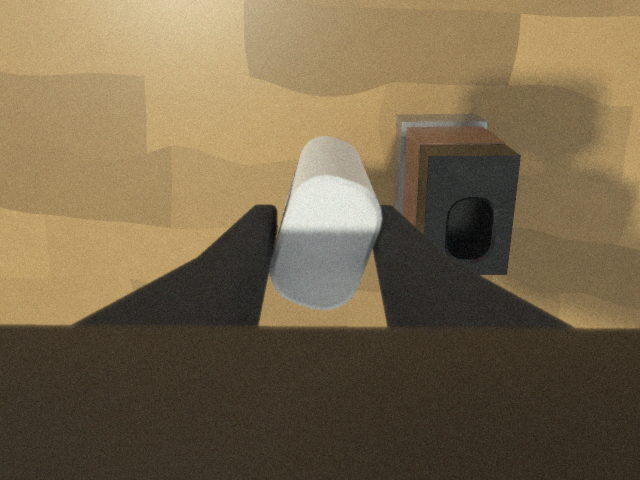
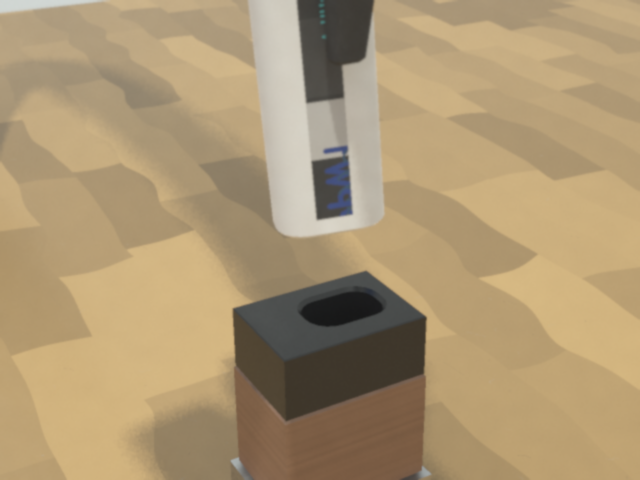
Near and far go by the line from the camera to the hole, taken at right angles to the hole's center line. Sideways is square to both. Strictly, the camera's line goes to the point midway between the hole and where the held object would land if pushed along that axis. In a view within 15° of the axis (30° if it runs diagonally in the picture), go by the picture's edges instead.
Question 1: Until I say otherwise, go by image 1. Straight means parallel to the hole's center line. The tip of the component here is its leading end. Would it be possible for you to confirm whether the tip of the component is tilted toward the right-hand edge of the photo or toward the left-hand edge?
It is tilted toward the left-hand edge.
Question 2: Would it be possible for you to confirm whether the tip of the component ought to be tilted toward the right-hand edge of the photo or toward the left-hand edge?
It ought to be tilted toward the right-hand edge.
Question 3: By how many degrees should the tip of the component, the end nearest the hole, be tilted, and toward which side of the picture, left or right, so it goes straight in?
2° to the right
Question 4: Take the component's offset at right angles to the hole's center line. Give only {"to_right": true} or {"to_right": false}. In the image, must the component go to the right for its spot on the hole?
{"to_right": true}
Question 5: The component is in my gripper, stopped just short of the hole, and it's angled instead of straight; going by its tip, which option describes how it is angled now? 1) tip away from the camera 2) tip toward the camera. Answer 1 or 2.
1
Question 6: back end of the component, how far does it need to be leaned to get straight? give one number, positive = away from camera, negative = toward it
+4°
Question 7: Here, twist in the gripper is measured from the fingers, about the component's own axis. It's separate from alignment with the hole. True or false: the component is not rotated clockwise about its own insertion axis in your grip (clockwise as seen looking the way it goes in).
False
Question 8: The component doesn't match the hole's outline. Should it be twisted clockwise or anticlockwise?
anticlockwise
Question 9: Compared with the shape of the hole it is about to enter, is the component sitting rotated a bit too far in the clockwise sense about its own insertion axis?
Yes
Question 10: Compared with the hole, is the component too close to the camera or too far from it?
Too close
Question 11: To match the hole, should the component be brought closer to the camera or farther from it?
Farther
